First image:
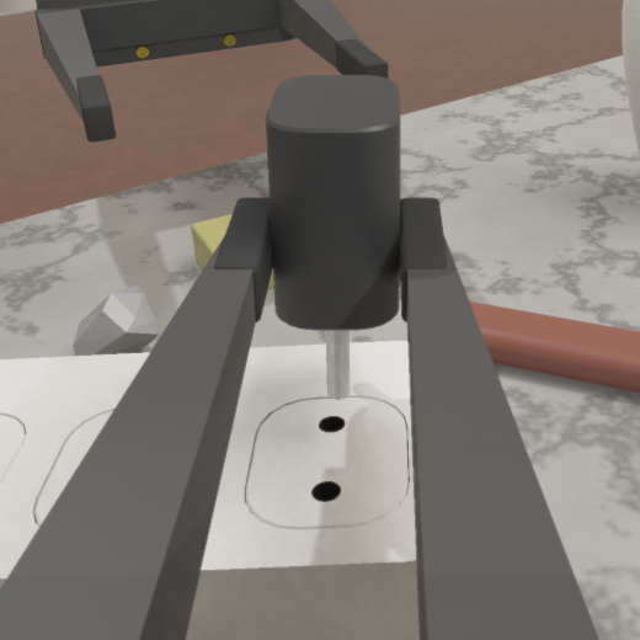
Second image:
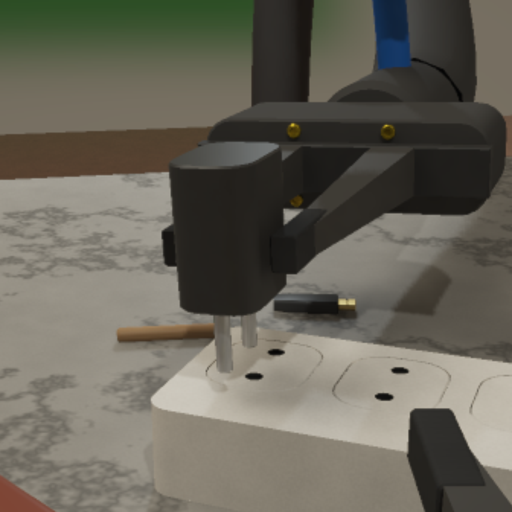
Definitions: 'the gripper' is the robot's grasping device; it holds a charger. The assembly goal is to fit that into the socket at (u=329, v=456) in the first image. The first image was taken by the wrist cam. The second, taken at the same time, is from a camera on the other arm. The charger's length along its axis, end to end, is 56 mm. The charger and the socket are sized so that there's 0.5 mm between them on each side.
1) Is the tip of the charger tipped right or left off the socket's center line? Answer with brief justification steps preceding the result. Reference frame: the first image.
Tip at (340, 366)
50 mm back along its center line: (336, 132)
If it were straight, that would be at (320, 132)
The difference has a component of 15.7 px right
At about 5.52 px/mm, that's 15.7 / 5.52 = 2.8 mm
Its back end leans asin(2.8 / 50) = 3° that way, so its tip points left
So: left

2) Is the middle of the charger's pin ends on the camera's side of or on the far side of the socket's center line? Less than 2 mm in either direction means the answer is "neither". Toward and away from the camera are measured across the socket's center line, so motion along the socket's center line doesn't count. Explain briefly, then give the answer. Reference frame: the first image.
The first image: tip at (340, 366), socket at (329, 456)
The second image: tip at (237, 358), socket at (265, 364)
Let g be the gap along the axis, d the offset away from the first image's camera, and s the offset to the right in the first image
s ≈ 3.8 mm
In the first image it looks 16.9 mm out along the axis: 0.78 g + 0.63 d - 0.01 s = 16.9
In the second image it looks 1.5 mm out along the axis: 0.92 g - 0.39 d + 0.09 s = 1.5
Solving: g = 8.3 mm, d = 16.6 mm
So: far side

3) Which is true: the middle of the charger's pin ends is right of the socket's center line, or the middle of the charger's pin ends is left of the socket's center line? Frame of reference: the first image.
right
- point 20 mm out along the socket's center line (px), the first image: (320, 365)
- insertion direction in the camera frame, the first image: [0.06, 0.93, 0.37]
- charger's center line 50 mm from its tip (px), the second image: (227, 178)
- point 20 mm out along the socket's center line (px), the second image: (266, 299)
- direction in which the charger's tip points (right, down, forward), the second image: [0.05, 0.92, 0.39]
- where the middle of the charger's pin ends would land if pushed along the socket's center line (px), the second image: (237, 385)
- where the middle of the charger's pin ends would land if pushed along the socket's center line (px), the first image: (343, 400)
